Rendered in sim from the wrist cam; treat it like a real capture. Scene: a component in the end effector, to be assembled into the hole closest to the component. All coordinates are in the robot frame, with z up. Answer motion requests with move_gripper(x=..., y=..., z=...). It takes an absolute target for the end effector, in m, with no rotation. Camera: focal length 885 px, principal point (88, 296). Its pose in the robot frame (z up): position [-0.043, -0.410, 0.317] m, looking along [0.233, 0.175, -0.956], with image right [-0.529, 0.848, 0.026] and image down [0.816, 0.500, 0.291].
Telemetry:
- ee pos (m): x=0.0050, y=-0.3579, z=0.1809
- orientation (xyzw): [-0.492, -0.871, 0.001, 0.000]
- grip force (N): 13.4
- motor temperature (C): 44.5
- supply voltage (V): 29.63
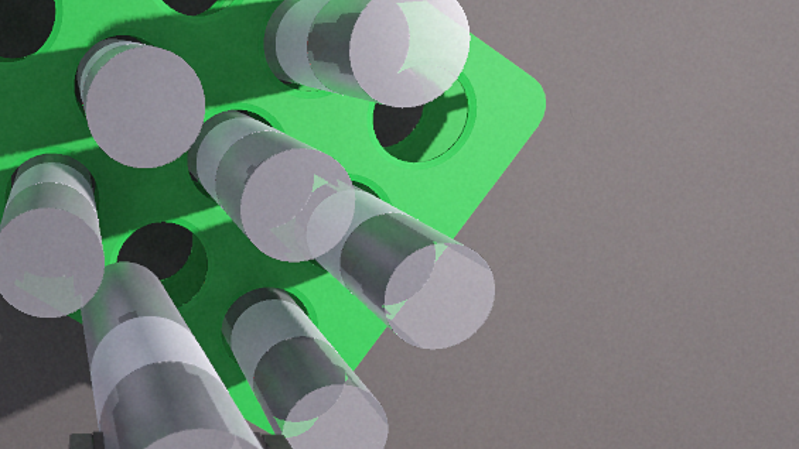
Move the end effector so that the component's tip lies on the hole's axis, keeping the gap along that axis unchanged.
move_gripper(x=-0.0072, y=-0.3505, z=0.1809)

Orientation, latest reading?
[-0.492, -0.871, 0.001, 0.000]
